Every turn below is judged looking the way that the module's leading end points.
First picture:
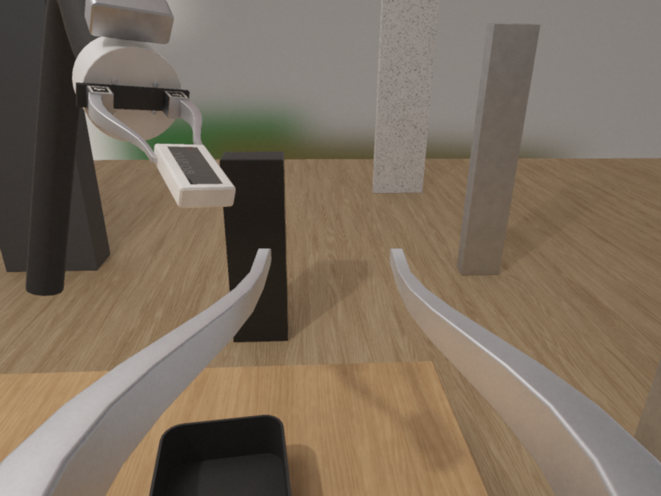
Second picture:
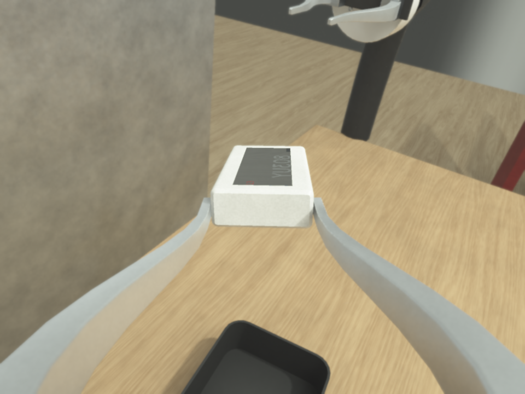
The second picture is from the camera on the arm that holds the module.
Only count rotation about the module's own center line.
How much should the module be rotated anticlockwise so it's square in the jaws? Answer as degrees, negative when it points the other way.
0
